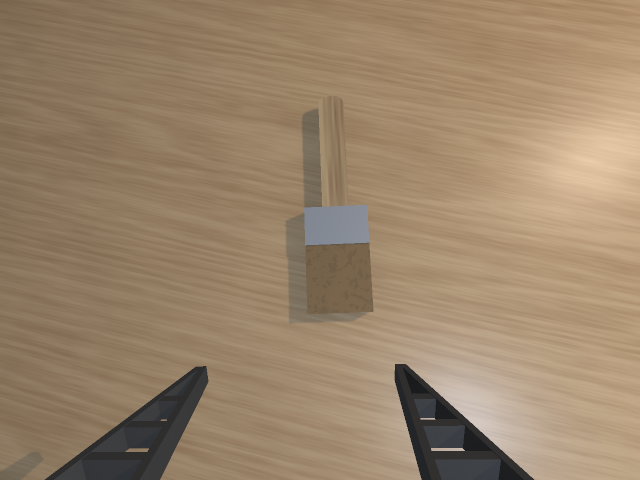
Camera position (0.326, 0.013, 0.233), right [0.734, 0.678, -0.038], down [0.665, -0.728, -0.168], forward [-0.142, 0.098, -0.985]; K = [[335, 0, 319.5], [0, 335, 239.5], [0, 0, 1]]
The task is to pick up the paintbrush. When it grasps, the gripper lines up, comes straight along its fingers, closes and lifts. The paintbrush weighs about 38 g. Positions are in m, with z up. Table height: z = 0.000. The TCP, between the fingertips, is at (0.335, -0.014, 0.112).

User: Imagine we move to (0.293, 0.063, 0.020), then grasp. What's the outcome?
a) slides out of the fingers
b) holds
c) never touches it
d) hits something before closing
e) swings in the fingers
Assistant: c

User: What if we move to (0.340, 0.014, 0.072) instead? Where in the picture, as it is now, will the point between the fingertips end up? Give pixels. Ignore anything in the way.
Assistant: (356, 314)

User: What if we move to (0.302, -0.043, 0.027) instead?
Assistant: (240, 339)

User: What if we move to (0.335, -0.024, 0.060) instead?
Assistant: (296, 365)

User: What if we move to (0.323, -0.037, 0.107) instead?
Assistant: (232, 394)
